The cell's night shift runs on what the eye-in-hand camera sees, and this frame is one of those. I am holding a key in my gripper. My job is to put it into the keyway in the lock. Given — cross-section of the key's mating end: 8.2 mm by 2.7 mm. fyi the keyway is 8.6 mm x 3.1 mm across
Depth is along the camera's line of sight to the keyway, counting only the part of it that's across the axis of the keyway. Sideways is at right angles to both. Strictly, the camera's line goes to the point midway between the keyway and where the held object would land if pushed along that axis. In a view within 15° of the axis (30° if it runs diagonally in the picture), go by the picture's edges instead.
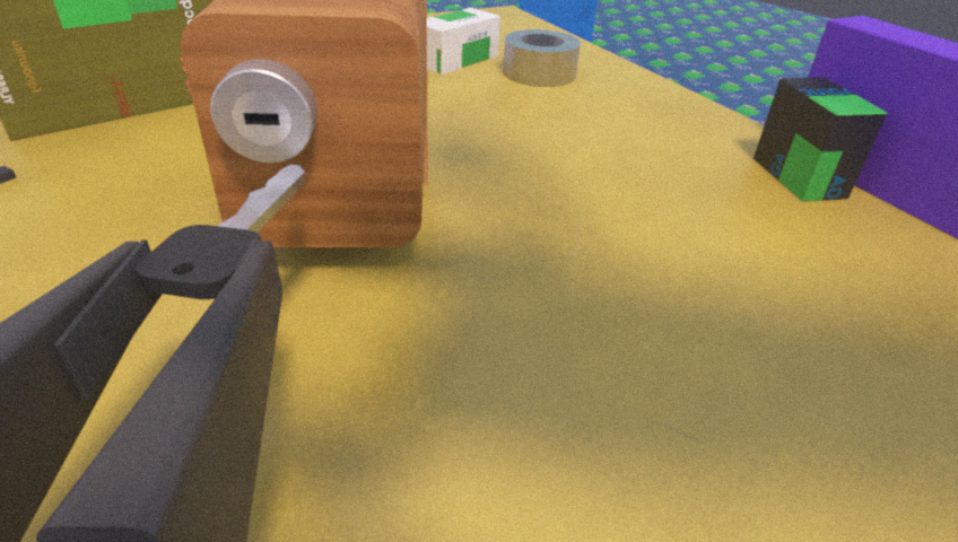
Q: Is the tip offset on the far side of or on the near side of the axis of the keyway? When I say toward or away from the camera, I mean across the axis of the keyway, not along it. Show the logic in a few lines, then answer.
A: Tip at (295, 170), keyway at (261, 119)
Gap along the axis ≈ 3.5 mm
Pushed straight in, it lands at (298, 163)
Its miss has a component of 24.0 px to the far side
Scale that way ≈ 3.45 px/mm
Offset = 24.0 / 3.45 = 7.0 mm
=> Far side
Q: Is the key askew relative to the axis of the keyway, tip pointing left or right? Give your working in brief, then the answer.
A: Tip at (295, 170)
50 mm back along its center line: (179, 282)
If it were straight, that would be at (248, 291)
The difference has a component of 65.7 px left
At about 5.56 px/mm, that's 65.7 / 5.56 = 11.8 mm
Its rear end leans asin(11.8 / 50) = 14° that way, so its tip points right
=> Right
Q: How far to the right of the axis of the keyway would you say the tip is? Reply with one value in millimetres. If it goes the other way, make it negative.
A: 12.4
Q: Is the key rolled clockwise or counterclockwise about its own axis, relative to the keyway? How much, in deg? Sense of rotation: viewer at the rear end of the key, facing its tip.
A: Counterclockwise, 2°
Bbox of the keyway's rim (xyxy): [243, 112, 280, 125]
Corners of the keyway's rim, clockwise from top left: (243, 112), (278, 113), (280, 125), (245, 124)
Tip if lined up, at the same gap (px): (258, 124)
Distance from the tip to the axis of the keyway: 14.2 mm
